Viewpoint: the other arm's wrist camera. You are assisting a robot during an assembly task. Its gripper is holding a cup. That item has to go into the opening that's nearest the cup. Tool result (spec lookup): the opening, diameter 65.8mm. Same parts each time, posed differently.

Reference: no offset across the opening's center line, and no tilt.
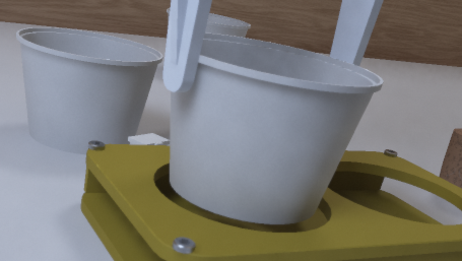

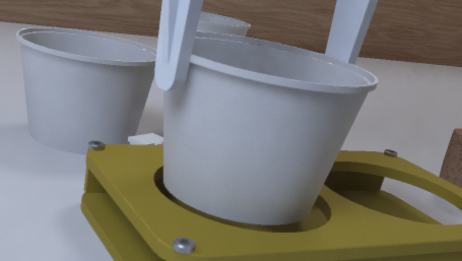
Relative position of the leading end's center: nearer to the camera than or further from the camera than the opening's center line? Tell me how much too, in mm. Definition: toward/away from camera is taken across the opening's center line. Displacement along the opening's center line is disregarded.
Nearer, 1.8 mm

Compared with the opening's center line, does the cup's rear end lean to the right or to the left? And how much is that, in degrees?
0 deg

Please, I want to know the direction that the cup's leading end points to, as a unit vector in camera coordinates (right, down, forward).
[-0.17, 0.88, 0.45]

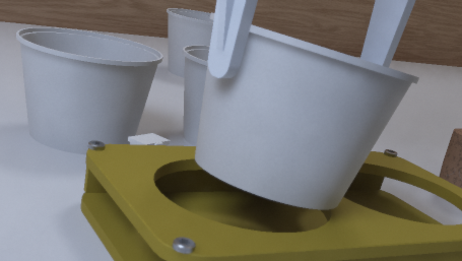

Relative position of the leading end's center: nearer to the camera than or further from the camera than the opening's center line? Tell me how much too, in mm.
Further, 2.0 mm

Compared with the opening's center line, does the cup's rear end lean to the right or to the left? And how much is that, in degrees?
Right, 5 deg

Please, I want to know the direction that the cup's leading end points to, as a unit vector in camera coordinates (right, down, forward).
[-0.28, 0.89, 0.35]

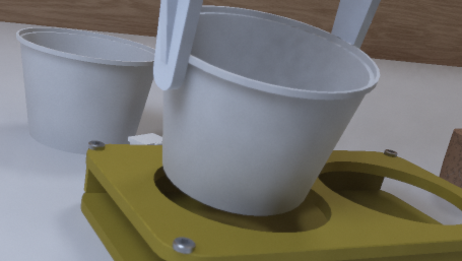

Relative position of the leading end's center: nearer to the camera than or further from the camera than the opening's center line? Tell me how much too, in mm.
Further, 4.1 mm

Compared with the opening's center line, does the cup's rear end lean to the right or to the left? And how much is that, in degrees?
Right, 2 deg

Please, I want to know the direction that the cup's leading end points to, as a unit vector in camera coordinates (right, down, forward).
[-0.18, 0.78, 0.59]

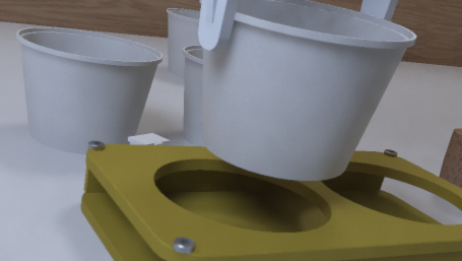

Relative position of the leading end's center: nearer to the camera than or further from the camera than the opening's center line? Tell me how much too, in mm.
Further, 11.6 mm

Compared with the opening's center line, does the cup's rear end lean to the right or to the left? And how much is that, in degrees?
0 deg

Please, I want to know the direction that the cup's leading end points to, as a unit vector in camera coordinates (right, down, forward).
[-0.16, 0.86, 0.49]

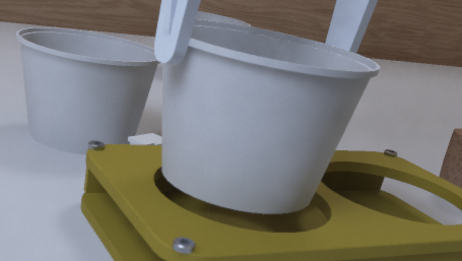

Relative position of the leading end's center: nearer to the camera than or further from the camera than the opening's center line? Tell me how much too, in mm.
Nearer, 3.2 mm

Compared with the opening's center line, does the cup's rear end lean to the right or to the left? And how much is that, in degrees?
0 deg

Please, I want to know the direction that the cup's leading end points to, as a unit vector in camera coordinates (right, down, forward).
[-0.18, 0.88, 0.44]

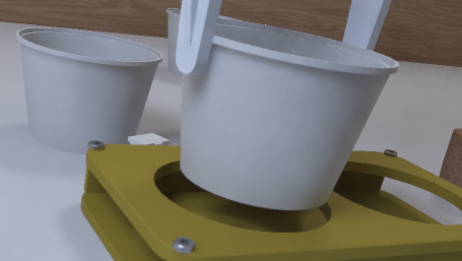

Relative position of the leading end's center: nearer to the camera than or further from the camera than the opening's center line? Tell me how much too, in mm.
Nearer, 0.7 mm

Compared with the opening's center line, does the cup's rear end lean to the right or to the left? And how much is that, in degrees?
0 deg

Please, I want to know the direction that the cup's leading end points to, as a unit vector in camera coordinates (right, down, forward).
[-0.17, 0.88, 0.44]

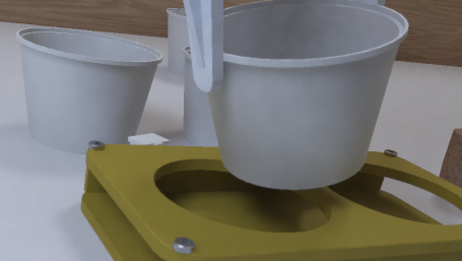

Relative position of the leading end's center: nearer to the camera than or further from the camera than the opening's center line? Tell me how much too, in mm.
Further, 19.9 mm

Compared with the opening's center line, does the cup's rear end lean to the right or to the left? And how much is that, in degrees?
Left, 12 deg

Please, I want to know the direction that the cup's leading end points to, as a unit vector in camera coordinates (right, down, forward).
[0.08, 0.81, 0.58]
